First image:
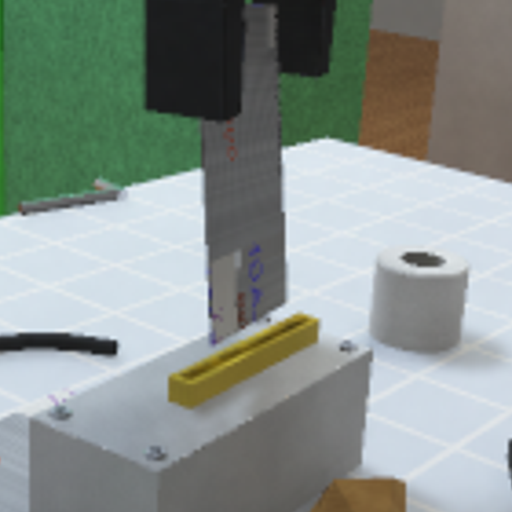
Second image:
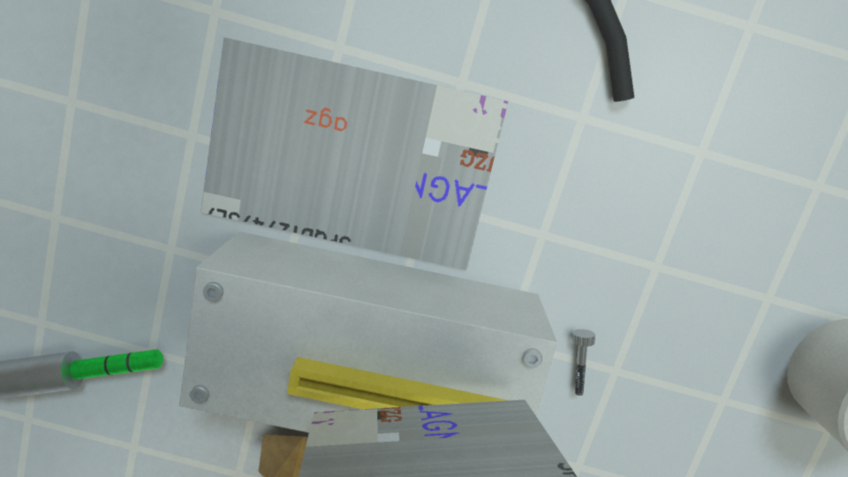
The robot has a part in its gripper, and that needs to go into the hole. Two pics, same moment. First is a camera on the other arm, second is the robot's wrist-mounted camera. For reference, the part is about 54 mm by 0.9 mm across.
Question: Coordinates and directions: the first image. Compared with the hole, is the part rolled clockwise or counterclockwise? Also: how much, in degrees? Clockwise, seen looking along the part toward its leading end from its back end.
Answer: 14° counterclockwise
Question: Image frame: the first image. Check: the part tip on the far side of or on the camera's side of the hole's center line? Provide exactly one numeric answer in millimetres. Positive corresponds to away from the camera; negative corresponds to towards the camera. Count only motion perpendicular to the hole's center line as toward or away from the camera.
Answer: 5.4
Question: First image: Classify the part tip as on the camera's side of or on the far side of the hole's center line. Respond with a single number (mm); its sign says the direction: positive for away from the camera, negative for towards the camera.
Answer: 5.4
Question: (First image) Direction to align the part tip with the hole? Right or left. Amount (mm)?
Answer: 0.3 mm left
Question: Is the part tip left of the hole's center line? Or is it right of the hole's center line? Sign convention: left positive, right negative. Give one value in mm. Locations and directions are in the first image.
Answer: -0.3
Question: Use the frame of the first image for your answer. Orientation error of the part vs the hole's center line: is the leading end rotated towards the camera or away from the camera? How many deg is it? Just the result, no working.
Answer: 9° towards
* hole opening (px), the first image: (249, 345)
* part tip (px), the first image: (252, 323)
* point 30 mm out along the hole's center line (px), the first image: (256, 241)
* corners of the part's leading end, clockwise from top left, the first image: (212, 345), (283, 303), (286, 304), (216, 345)
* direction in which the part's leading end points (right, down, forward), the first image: [0.04, 0.98, 0.19]
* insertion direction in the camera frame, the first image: [-0.07, 0.93, 0.35]
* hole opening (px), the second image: (402, 404)
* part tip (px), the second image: (420, 407)
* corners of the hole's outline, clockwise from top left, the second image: (299, 378), (506, 421), (503, 429), (297, 387)
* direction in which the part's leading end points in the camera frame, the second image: [-0.08, -0.10, 0.99]
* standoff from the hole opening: 4.5 mm
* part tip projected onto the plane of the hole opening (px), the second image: (421, 398)
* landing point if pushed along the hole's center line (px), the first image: (250, 338)
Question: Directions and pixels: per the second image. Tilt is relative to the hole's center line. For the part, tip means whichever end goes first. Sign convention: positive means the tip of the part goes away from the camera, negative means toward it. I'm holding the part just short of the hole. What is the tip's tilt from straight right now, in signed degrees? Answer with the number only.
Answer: 10
